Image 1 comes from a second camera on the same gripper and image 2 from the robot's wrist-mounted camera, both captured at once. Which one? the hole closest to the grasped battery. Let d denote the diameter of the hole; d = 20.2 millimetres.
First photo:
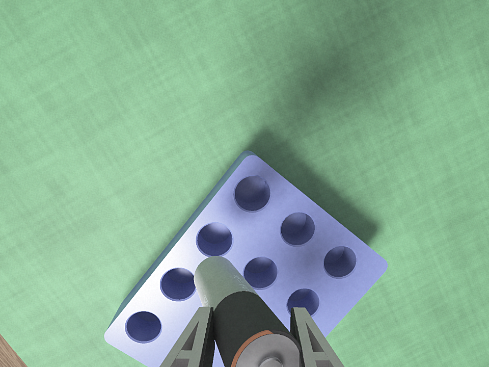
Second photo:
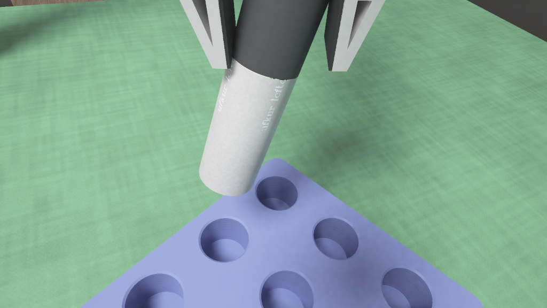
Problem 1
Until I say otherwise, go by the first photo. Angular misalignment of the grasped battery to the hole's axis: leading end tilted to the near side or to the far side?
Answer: Far side

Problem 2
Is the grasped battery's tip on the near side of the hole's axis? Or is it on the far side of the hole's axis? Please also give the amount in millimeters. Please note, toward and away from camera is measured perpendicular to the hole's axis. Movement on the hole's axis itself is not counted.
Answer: 0.1 mm to the far side

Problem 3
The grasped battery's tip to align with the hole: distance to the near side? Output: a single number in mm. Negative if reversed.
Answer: 0.1

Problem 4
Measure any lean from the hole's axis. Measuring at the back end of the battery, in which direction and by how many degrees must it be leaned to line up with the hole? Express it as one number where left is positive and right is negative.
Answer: +12°
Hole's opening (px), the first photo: [214, 240]
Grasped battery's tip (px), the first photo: [214, 276]
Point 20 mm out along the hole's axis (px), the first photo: [214, 255]
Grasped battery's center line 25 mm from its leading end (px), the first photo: [228, 299]
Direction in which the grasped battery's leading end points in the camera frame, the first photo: [-0.29, -0.04, 0.96]
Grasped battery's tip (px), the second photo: [226, 175]
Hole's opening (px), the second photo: [224, 237]
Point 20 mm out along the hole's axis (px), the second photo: [225, 211]
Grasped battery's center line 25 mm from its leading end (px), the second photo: [248, 112]
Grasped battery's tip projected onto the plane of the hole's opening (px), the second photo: [226, 238]
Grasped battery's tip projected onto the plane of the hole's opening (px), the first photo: [215, 240]
